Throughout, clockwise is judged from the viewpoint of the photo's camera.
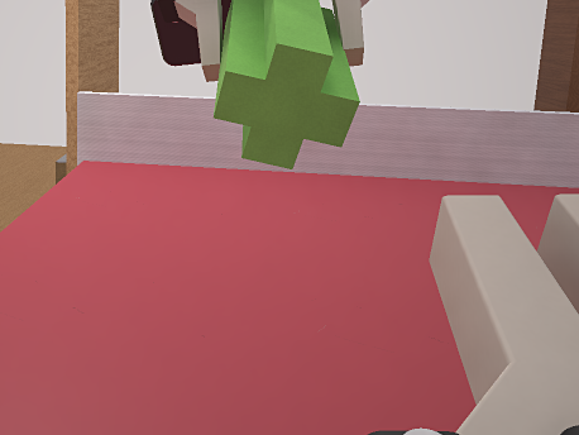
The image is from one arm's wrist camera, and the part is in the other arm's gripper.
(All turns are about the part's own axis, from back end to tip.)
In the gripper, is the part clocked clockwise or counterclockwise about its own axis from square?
clockwise
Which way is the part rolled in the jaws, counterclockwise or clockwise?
clockwise
